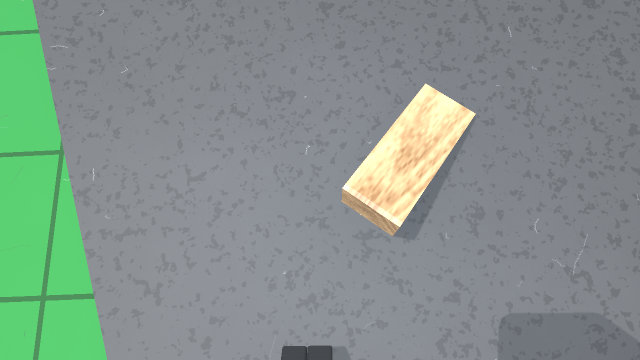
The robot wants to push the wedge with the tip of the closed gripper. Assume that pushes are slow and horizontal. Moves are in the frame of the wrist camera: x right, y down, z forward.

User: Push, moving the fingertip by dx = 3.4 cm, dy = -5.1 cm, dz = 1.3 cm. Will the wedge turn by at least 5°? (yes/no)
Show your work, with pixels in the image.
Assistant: The push goes from (307, 352) to (401, 200).
In the image, it goes mostly up.
The center of mass is at (401, 167).
The push's line passes right of the center of mass.
Pushing up, right of the center of mass, turns it counterclockwise.
Answer: yes

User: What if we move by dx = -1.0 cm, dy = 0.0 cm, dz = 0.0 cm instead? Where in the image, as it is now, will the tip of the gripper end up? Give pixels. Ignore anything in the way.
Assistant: (278, 352)
